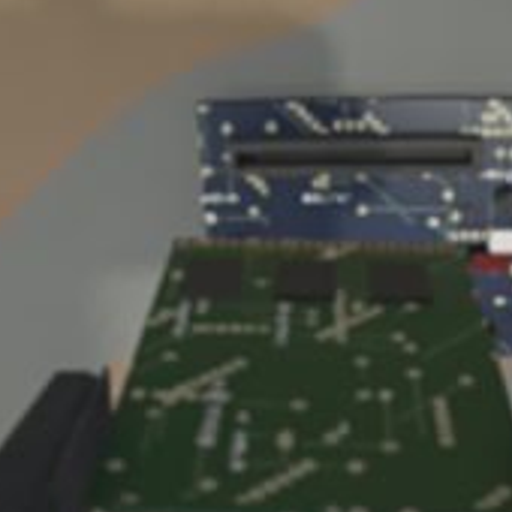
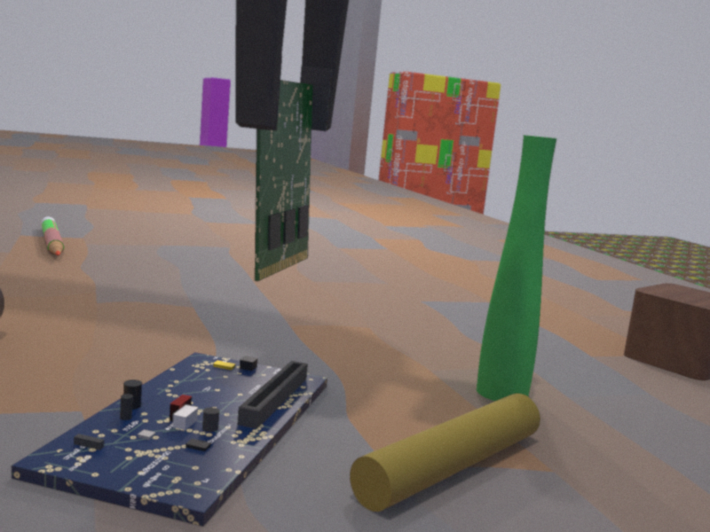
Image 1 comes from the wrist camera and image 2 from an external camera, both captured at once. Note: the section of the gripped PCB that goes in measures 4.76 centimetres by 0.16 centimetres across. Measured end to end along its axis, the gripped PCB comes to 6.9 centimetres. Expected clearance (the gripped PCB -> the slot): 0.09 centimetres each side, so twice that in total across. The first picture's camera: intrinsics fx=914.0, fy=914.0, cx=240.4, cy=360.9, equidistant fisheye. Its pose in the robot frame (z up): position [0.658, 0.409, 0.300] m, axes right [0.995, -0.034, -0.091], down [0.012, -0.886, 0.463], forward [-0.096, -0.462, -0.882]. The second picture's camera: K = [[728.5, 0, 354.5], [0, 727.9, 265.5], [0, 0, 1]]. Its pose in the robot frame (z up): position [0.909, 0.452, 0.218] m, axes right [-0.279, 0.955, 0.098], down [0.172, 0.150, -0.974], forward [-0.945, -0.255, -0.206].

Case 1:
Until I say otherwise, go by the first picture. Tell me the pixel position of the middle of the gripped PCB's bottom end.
(318, 244)
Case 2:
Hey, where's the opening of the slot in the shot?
(355, 157)
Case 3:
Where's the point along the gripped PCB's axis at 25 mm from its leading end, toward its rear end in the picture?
(317, 314)
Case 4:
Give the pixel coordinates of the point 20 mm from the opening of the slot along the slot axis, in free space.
(358, 185)
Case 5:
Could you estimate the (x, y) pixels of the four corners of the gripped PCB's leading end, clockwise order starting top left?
(178, 237), (458, 244), (457, 252), (178, 245)
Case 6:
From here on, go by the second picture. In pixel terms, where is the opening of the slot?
(276, 382)
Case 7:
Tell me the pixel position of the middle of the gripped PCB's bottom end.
(283, 269)
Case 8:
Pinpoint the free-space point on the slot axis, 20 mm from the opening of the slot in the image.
(280, 332)
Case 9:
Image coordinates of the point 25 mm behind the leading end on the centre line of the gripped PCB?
(284, 203)
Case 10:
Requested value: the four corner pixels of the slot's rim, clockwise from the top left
(246, 405), (293, 362), (301, 363), (255, 407)
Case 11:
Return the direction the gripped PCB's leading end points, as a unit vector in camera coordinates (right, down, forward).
[-0.04, 0.98, 0.20]
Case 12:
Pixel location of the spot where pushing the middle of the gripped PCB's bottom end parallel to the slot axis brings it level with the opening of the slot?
(274, 375)
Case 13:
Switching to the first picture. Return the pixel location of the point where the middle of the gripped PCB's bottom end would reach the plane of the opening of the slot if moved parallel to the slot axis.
(320, 173)
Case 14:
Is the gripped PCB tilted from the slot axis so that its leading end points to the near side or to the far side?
Near side
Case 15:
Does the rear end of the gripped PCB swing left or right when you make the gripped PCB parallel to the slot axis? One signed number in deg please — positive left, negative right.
0
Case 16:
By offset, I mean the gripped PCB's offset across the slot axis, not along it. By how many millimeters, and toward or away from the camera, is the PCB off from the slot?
3 mm away from the camera.
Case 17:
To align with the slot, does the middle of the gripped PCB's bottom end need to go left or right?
Right
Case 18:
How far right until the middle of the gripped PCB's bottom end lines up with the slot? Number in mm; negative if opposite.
+7
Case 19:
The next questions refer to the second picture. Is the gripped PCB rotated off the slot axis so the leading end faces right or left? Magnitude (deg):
3 deg right
